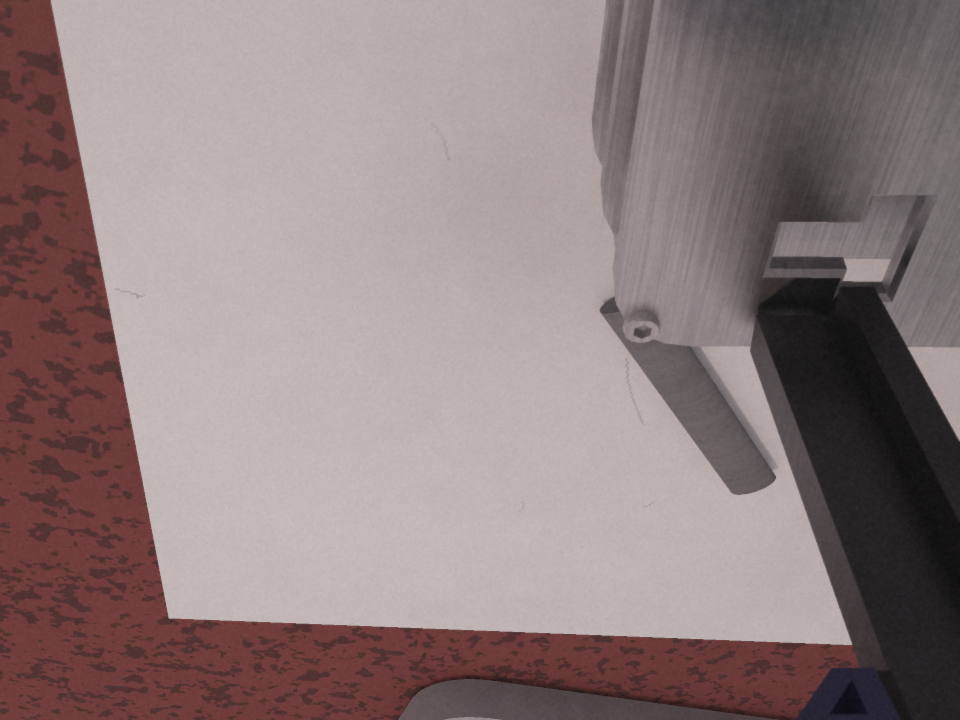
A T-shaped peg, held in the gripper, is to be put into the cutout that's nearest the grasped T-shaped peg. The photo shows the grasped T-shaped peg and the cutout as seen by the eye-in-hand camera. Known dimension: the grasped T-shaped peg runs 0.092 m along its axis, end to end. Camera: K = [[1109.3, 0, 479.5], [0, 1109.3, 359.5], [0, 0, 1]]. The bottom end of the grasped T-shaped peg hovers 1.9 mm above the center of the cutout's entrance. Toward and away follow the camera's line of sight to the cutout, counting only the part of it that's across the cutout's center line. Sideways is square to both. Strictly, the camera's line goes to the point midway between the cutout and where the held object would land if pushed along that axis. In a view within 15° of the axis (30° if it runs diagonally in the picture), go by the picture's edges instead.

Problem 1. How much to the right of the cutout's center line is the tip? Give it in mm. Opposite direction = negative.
-9.0

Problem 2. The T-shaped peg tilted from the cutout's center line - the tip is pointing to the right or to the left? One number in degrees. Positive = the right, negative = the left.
-4

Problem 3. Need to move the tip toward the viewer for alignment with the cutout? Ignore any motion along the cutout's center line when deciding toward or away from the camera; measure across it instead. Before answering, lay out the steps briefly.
Tip at [806, 330], cutout at [842, 250]
Gap along the axis ≈ 1.9 mm
Pushed straight in, it lands at [803, 321]
Its miss has a component of 56.5 px away from the viewer
Scale that way ≈ 4.17 px/mm
Offset = 56.5 / 4.17 = 13.5 mm
Answer: Yes

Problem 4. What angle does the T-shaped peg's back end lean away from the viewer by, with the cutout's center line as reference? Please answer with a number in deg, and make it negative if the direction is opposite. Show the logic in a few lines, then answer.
Tip at [806, 330]
50 mm back along its center line: [899, 544]
If it were straight, that would be at [884, 597]
The difference has a component of 39.8 px toward the viewer
At about 3.74 px/mm, that's 39.8 / 3.74 = 10.6 mm
Its back end leans asin(10.6 / 50) = 12° that way, so its tip points away from the viewer
Answer: -12

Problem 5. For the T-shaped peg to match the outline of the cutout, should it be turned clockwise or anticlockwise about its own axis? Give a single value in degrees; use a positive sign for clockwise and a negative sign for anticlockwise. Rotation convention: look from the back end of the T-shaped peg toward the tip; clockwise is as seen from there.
1
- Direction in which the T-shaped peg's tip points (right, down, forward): [0.00, -0.58, 0.82]
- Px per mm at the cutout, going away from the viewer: 4.4
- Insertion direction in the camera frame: [-0.02, -0.75, 0.67]
